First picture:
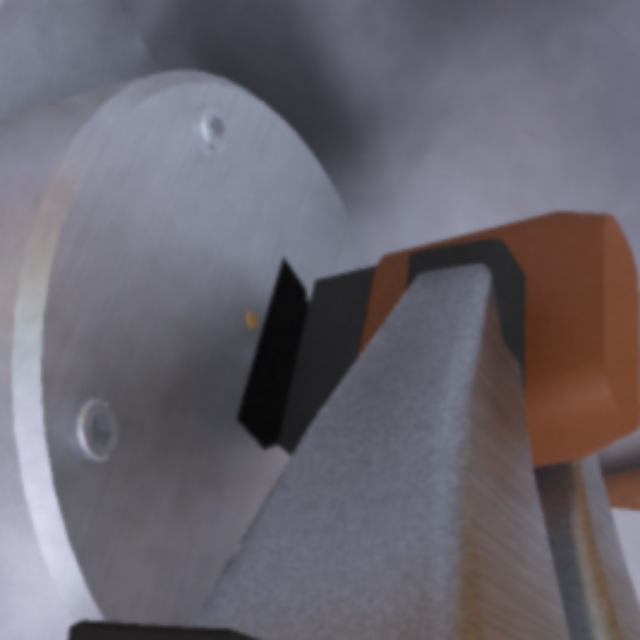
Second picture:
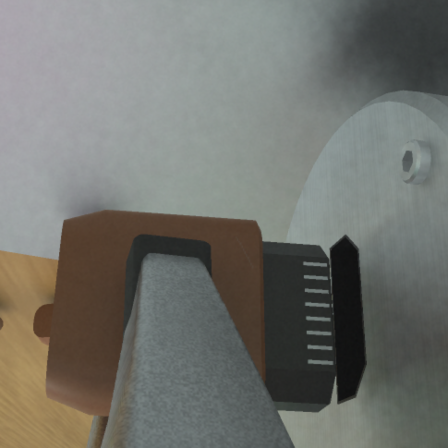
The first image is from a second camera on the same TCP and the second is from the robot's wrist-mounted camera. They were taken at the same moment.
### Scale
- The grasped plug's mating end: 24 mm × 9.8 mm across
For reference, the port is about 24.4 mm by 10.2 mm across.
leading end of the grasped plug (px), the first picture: (317, 380)
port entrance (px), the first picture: (281, 359)
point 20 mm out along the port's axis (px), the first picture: (428, 341)
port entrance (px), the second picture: (347, 314)
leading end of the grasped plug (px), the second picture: (323, 322)
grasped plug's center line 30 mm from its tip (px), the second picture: (121, 310)
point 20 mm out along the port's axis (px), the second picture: (220, 301)
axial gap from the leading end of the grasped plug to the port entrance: 4.7 mm
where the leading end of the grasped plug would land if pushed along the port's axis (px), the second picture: (353, 325)
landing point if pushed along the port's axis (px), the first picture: (284, 383)
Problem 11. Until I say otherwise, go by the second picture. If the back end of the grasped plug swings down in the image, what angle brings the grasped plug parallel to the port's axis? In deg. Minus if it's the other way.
-2
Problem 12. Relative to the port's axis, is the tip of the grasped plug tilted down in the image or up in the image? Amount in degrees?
up, 2°
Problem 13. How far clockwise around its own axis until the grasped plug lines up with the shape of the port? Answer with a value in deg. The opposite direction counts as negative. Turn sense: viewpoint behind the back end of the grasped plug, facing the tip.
2
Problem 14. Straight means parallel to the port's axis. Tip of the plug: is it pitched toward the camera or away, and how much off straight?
Toward, 6°
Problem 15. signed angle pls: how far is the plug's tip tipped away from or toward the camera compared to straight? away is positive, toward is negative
-6°
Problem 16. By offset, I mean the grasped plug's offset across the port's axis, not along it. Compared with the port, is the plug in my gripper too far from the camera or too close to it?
It's too close to the camera.
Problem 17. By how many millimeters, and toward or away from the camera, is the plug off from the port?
2.5 mm toward the camera.
